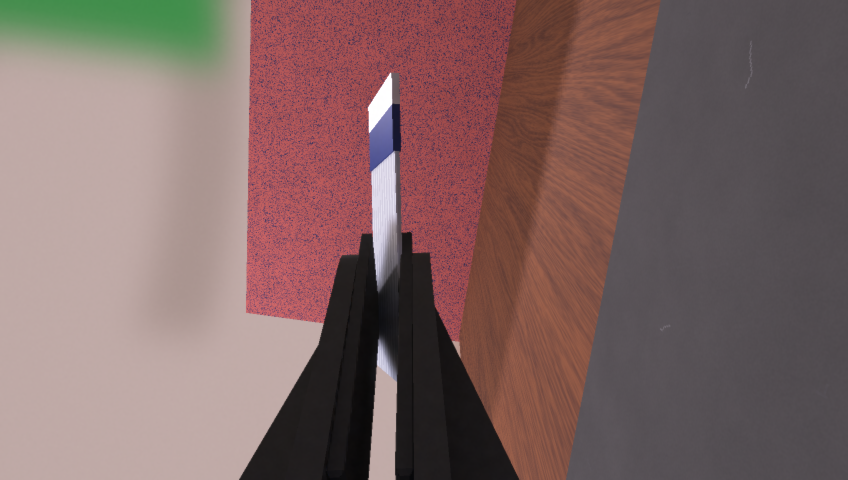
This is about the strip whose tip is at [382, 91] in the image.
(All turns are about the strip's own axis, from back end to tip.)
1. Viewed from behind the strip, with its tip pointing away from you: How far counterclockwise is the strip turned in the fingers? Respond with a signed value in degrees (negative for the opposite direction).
-18
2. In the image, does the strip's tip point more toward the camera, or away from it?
Away
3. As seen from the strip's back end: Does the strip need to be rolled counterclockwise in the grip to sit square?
Yes
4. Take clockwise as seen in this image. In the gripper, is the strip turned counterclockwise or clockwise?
Clockwise
